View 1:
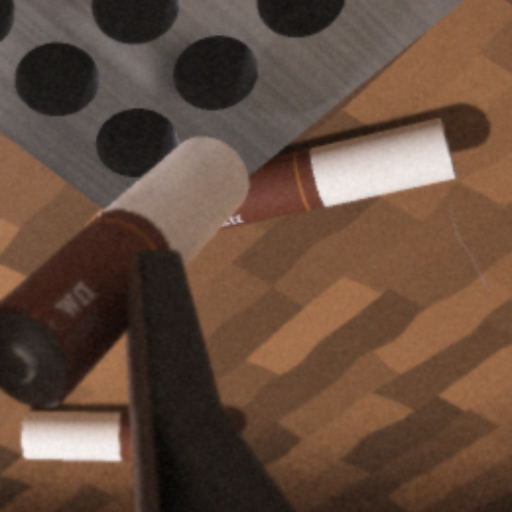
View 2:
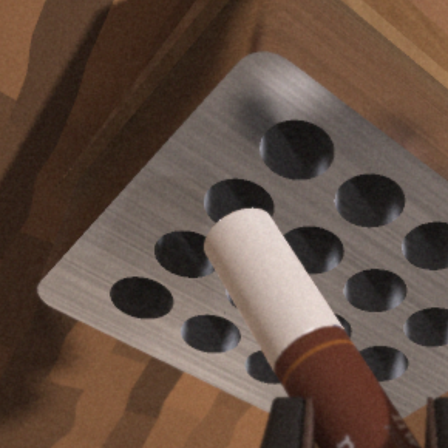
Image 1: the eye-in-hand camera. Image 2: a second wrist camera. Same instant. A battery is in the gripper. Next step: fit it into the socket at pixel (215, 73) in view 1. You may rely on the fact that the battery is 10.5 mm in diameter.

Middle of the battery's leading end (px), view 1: [209, 175]
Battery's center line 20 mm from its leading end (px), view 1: [138, 245]
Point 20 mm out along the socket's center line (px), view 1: [237, 158]
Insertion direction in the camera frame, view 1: [0.00, -0.52, 0.85]
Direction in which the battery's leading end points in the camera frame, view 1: [0.50, -0.33, 0.80]
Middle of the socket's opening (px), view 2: [239, 206]
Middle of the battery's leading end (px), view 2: [237, 233]
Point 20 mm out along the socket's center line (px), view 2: [224, 298]
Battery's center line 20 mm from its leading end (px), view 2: [302, 339]
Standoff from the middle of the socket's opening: 13.6 mm
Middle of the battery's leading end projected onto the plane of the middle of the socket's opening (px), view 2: [247, 172]
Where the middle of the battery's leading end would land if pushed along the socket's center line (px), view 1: [197, 117]

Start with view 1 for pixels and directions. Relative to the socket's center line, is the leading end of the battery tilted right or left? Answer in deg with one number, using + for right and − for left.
+26

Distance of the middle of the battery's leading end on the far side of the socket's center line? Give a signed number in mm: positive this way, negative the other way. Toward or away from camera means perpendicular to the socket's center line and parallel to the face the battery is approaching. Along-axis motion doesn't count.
+6.0

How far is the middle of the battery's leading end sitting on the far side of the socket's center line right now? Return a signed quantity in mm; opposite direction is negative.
+6.0

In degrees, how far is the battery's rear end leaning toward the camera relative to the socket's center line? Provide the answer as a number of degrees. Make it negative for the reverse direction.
+17

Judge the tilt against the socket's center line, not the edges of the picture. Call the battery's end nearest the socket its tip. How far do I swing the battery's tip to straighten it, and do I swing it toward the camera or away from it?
17°, toward the camera
